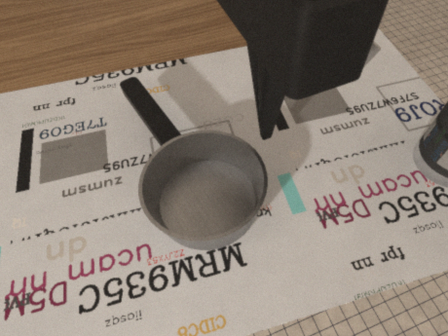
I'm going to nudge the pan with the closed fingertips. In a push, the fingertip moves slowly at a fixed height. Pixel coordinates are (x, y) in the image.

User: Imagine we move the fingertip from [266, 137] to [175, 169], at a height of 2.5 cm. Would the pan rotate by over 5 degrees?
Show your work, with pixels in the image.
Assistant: In the image, it goes mostly left.
The center of mass is at [201, 186]. Projected to the push's height, it's at [200, 182].
The push's line passes above the center of mass.
Pushing left, above the center of mass, turns it counterclockwise.
Answer: Yes
